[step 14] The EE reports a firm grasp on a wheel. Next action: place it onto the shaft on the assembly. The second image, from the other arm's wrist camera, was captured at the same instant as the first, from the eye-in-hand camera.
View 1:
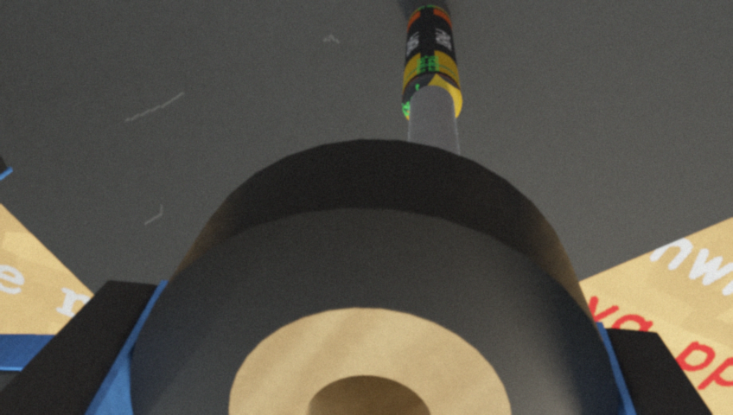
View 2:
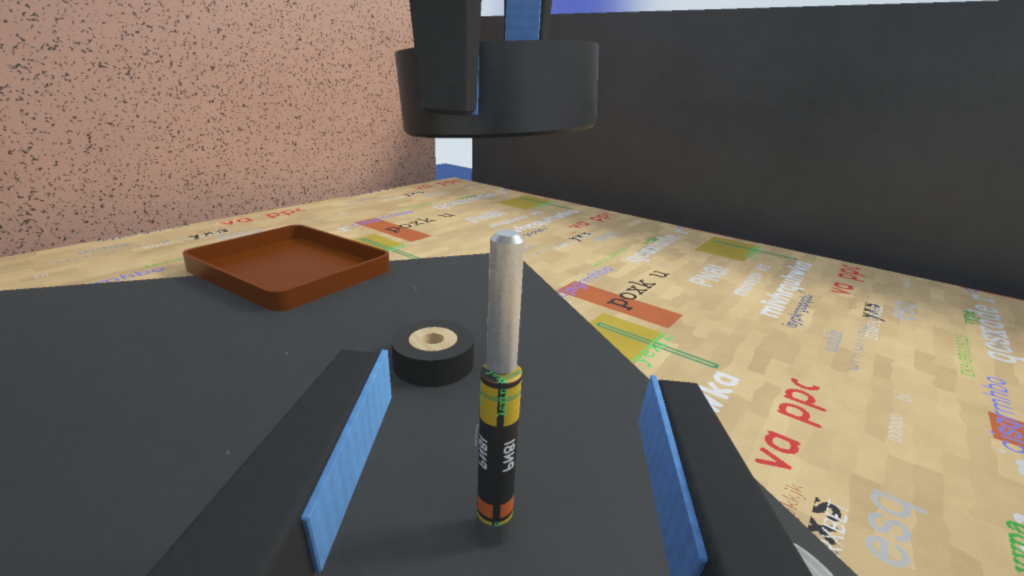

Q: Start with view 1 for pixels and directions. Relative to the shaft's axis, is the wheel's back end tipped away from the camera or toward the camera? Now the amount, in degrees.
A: Toward, 5.1 degrees
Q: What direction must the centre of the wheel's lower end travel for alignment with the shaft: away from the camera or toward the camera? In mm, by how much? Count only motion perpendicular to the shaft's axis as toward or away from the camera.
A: Away, 1.4 mm
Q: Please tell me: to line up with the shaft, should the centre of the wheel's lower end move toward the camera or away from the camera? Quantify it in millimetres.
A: Away, 1.4 mm
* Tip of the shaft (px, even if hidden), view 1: [434, 209]
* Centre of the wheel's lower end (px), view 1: [378, 319]
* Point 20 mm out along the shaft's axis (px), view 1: [437, 292]
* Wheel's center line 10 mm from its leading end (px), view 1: [373, 377]
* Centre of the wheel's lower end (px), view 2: [500, 128]
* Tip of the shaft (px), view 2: [507, 232]
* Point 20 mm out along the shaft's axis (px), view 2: [511, 156]
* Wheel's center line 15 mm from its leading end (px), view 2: [497, 57]
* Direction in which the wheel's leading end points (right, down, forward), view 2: [0.04, 0.92, 0.38]
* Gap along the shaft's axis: 27.1 mm
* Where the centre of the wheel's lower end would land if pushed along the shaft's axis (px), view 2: [496, 239]
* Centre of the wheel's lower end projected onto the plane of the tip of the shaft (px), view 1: [389, 200]
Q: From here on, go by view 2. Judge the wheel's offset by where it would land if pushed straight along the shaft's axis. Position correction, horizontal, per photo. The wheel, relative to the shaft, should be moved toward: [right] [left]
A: Right
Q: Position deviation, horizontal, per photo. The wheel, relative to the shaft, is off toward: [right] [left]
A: Left
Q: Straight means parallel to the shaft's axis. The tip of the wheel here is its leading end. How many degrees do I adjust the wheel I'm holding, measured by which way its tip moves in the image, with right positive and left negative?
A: -5.0°
